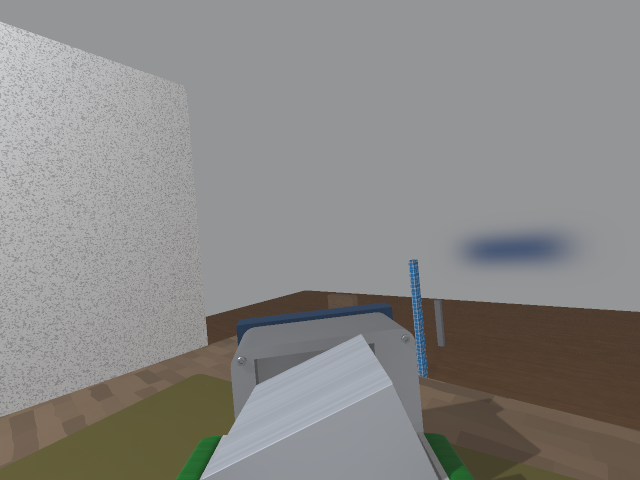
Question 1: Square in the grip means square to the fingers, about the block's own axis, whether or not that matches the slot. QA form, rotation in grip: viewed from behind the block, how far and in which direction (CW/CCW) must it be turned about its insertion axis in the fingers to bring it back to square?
25° CW

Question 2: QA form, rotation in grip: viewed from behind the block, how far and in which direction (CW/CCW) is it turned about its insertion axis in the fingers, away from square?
25° CCW

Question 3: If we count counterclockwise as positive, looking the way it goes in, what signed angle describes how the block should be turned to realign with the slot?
-20°

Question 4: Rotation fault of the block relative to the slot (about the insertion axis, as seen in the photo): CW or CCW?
CCW

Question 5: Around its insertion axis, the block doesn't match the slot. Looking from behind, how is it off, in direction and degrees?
Counter-clockwise by 20°

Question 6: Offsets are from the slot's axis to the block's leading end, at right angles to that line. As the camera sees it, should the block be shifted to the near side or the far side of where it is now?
the far side

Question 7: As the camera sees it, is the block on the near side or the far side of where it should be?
the near side

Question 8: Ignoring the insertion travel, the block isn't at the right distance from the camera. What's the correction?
Move it farther from the camera.

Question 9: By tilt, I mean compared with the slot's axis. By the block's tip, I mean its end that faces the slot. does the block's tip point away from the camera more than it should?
yes

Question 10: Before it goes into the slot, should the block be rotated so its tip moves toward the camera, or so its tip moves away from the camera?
It should be rotated so its tip moves toward the camera.

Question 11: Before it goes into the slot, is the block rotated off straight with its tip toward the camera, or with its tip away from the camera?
It's rotated with its tip away from the camera.

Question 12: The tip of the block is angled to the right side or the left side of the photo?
It is angled to the right side.

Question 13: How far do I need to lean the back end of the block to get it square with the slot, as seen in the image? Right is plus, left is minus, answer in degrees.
6°

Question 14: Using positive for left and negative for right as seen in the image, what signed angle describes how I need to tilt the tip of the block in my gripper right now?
6°
